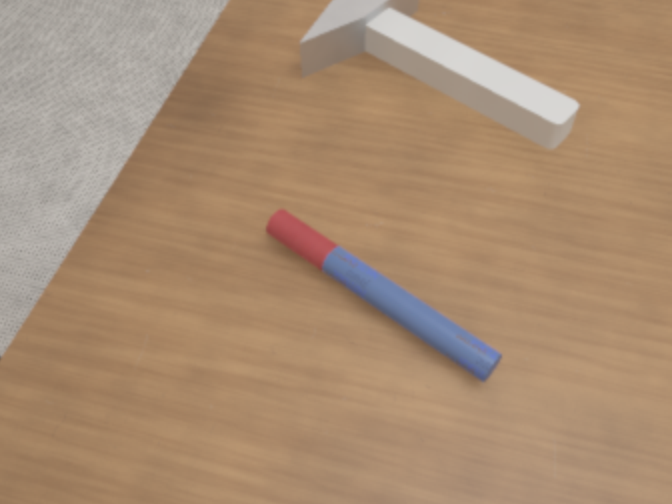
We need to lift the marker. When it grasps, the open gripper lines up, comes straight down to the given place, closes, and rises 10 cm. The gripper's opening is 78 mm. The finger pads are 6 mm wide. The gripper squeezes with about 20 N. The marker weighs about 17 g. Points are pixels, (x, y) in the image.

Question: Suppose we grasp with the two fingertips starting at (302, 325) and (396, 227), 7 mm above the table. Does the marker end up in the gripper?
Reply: Yes.
